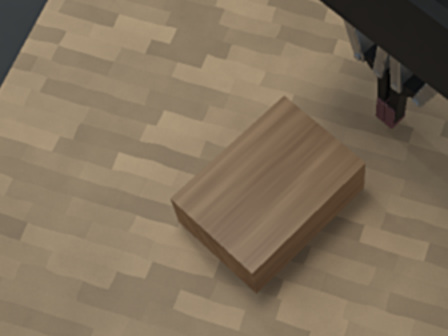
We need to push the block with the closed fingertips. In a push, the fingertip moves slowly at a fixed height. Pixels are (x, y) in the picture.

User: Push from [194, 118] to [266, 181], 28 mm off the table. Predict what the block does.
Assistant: It slides along with almost no turn.
